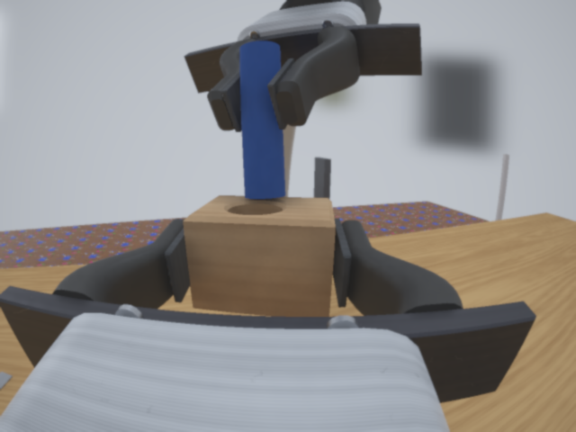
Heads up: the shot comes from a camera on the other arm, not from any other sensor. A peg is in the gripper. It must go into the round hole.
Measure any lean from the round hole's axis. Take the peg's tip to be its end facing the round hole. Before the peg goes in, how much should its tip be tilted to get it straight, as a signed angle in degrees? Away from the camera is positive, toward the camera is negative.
+6°
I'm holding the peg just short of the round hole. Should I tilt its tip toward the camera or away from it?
Away from the camera.
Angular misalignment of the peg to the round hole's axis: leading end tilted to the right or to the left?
right
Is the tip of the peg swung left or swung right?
It's swung right.
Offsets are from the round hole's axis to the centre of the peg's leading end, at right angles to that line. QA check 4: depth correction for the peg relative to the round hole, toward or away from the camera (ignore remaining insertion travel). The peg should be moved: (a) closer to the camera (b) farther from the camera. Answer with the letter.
a
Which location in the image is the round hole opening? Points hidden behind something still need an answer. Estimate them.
[255, 207]
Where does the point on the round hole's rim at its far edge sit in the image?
[255, 200]
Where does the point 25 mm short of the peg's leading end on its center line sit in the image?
[262, 122]
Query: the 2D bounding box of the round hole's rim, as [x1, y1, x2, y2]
[227, 200, 283, 214]
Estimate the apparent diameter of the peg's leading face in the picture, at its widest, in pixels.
41
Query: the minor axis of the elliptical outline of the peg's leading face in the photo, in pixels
4
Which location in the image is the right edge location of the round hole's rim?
[283, 206]
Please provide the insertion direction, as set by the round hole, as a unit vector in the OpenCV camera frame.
[-0.01, 0.96, 0.27]
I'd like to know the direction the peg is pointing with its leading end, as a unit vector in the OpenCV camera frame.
[0.04, 0.99, 0.17]
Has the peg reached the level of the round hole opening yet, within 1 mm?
yes
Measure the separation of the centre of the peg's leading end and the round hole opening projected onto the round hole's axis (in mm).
0.9
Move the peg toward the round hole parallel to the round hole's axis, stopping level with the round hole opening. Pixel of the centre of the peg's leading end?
[265, 198]
